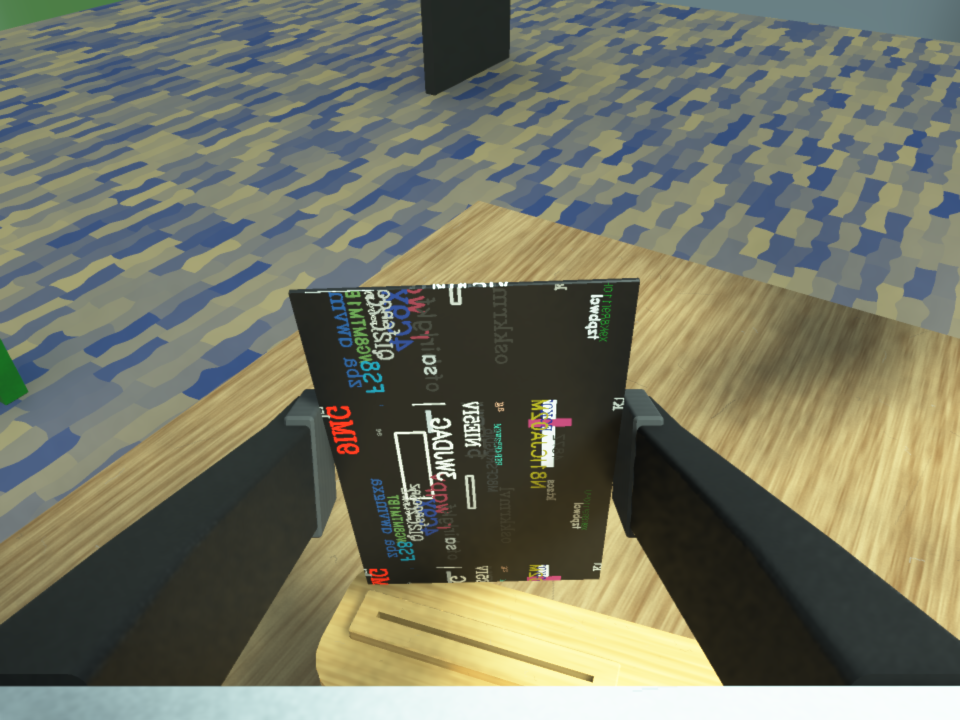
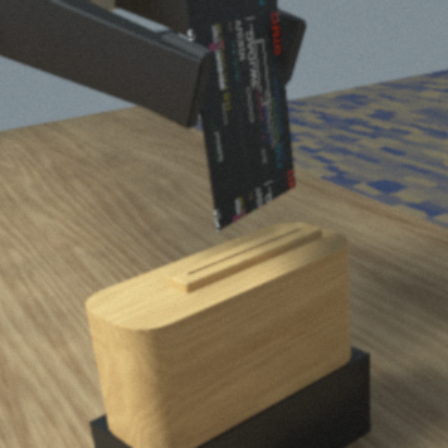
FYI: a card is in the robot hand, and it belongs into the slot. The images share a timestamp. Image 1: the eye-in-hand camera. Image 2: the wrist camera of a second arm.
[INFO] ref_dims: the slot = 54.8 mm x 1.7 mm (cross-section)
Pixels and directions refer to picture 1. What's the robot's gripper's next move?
Tilt the card's upper end 4 degrees away from the viewer, pivoting on its tip. Turn it 18 degrees clockwise, as seen from its upper end. Shift the card 1 mm to the left and 7 mm toward the viewer. Then guide it straight in.
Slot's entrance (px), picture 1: (481, 645)
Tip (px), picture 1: (483, 580)
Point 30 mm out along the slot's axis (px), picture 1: (480, 571)
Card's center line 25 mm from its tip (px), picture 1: (478, 517)
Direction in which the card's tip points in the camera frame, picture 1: [0.04, 0.73, 0.68]
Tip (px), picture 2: (259, 207)
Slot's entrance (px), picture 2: (247, 250)
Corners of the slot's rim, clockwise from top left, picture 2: (187, 273), (298, 228), (301, 229), (190, 274)
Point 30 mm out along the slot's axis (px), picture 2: (240, 168)
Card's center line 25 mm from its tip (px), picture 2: (250, 134)
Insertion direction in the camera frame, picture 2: [0.09, 0.88, 0.46]
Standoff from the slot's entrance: 17 mm
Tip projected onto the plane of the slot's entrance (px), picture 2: (262, 252)
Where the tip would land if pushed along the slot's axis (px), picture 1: (483, 620)
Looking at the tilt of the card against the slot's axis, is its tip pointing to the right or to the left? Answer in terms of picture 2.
Right
